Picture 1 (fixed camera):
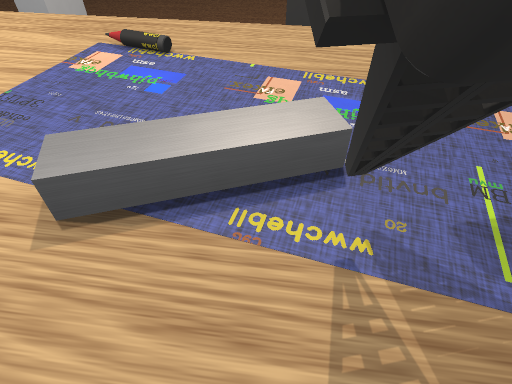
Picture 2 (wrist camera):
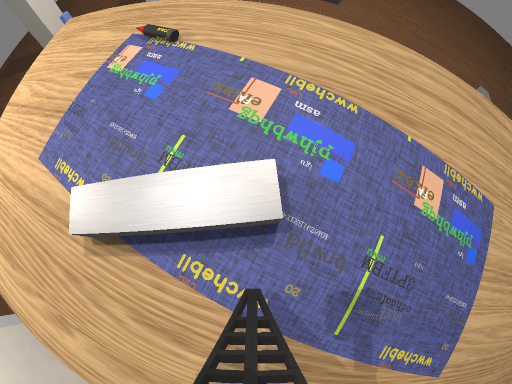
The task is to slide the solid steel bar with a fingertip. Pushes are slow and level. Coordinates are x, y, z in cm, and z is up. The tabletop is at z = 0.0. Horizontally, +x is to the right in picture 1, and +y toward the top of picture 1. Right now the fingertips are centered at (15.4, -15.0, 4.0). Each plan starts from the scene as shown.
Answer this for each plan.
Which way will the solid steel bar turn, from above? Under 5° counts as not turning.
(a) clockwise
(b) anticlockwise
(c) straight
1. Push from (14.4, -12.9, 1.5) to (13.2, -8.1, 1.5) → b
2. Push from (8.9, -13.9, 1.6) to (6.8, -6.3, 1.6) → b
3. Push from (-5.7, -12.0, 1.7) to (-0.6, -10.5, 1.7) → c
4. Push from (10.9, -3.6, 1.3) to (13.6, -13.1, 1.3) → a
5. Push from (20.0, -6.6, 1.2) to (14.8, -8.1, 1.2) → c
